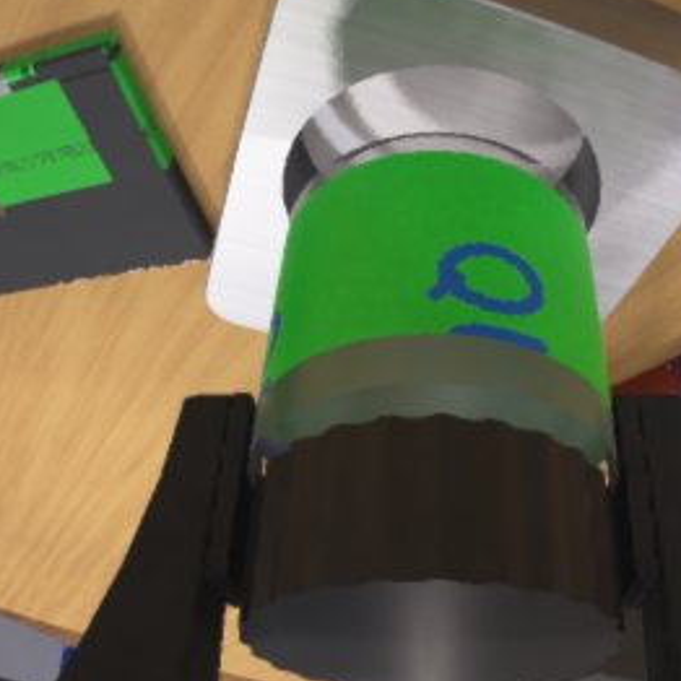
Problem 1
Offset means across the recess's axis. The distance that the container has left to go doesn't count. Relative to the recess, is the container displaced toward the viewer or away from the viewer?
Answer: Away from the viewer

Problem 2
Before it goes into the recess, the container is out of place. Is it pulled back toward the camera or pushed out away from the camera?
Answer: Pushed out
